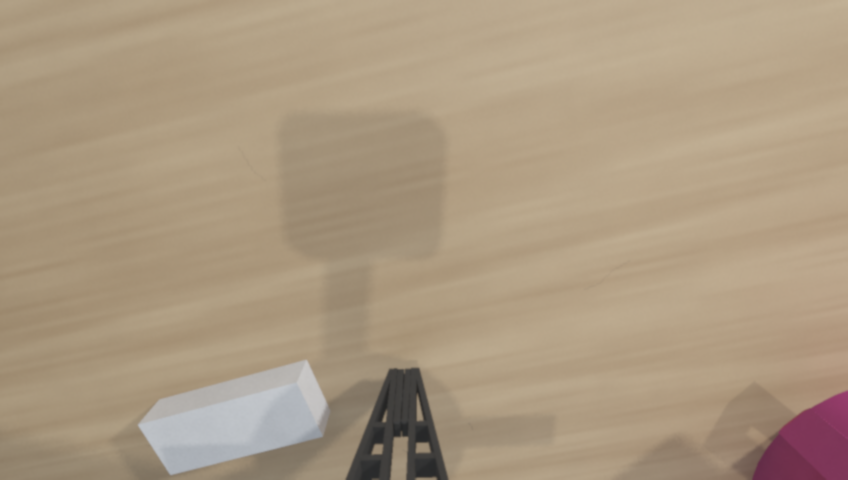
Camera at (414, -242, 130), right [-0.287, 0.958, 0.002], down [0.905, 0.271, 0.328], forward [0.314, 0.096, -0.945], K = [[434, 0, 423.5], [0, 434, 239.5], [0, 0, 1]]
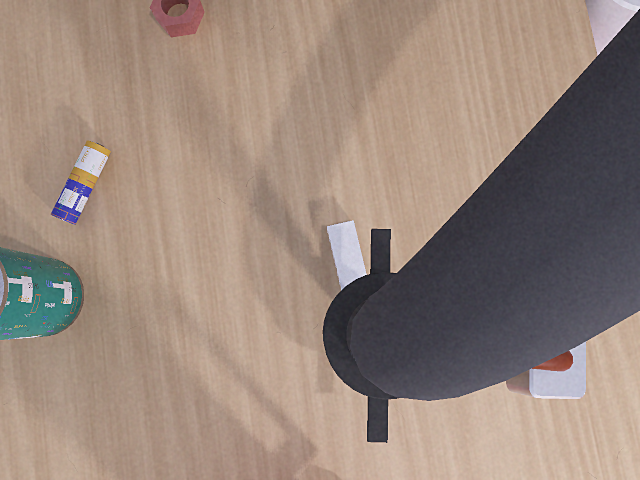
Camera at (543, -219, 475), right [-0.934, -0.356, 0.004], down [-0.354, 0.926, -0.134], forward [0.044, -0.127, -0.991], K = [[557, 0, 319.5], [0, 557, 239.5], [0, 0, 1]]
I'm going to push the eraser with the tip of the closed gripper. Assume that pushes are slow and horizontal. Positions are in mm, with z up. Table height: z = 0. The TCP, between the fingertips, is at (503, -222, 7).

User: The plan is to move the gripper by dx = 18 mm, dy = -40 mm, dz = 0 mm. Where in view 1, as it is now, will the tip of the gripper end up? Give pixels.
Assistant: (278, 389)

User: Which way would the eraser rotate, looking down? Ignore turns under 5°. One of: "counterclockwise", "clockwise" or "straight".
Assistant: counterclockwise

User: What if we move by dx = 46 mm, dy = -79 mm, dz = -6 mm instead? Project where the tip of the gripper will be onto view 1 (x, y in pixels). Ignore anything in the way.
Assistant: (162, 414)
